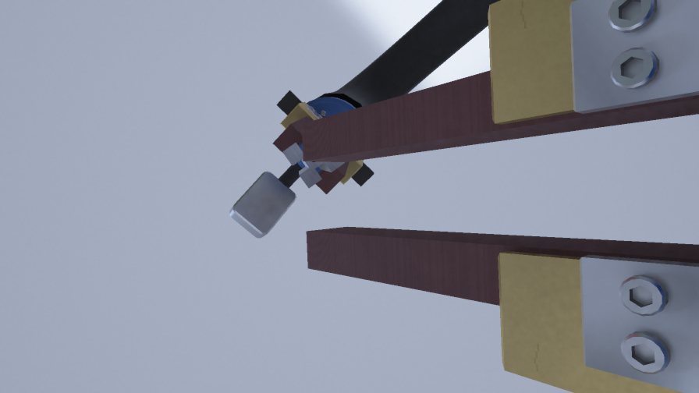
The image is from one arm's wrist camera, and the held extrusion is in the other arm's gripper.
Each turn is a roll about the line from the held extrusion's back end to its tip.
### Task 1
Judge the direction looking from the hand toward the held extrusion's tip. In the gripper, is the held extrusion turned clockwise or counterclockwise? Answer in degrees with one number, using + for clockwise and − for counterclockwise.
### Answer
-11
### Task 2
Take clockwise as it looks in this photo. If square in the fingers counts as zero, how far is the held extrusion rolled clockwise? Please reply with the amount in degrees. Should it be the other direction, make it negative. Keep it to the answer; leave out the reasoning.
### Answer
11
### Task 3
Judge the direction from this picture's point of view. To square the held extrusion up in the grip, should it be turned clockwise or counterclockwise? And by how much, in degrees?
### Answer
11° counterclockwise
